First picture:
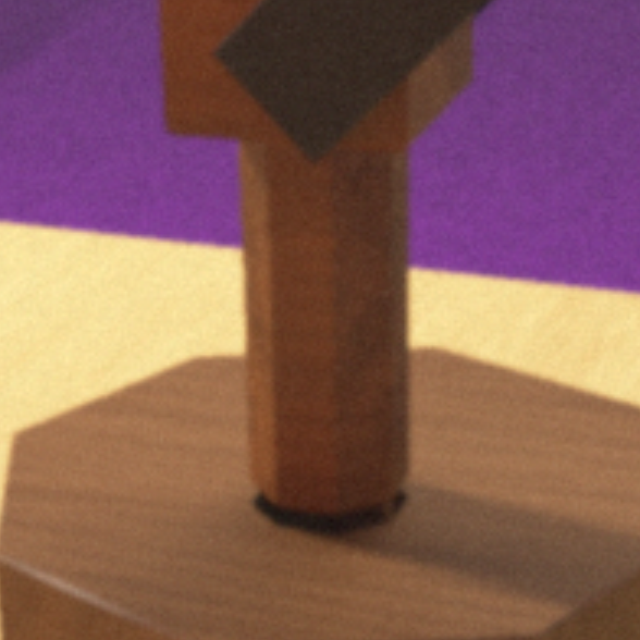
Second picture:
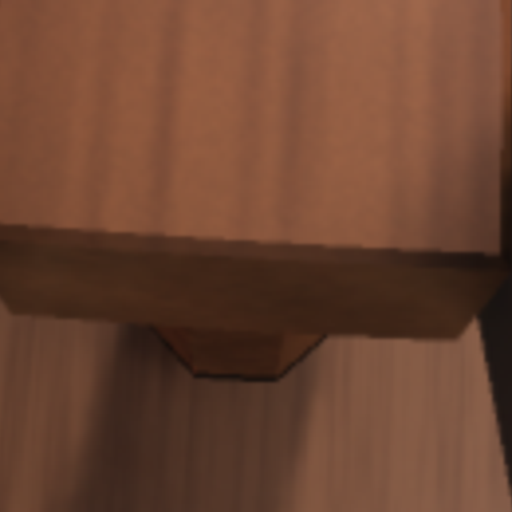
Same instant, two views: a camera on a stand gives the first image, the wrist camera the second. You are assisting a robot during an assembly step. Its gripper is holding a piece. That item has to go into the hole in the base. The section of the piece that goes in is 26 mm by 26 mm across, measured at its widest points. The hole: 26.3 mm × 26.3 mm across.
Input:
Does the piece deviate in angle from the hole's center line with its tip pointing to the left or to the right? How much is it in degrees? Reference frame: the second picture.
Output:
Right, 0.6°
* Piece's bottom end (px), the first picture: (330, 483)
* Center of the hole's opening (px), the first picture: (330, 499)
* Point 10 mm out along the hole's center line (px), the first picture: (329, 448)
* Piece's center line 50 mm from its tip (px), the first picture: (325, 211)
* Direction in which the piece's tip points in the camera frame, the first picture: [0.04, 0.90, 0.44]
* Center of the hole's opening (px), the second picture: (240, 285)
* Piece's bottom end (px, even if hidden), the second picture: (240, 280)
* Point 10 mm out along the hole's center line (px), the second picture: (241, 269)
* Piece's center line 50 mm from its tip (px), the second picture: (244, 174)
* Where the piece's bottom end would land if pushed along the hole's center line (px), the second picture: (240, 286)
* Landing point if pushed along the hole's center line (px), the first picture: (330, 499)
